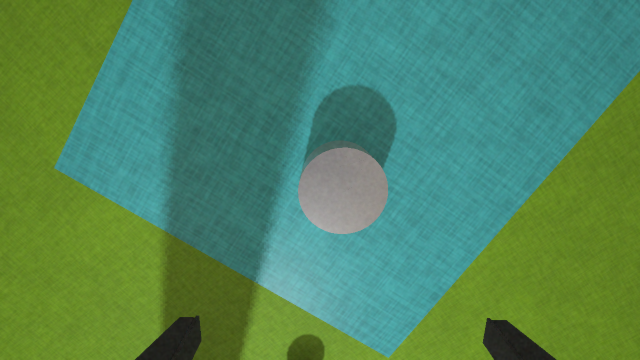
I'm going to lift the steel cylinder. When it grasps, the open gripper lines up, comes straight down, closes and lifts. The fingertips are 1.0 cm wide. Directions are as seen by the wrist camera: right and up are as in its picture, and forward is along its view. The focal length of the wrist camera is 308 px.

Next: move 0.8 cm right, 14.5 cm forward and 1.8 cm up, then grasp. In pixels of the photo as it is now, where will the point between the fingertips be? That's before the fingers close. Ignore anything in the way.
(340, 220)

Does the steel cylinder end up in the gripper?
No

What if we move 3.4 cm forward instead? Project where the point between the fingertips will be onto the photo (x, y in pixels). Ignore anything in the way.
(337, 293)

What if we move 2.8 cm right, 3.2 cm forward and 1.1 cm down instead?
(400, 319)
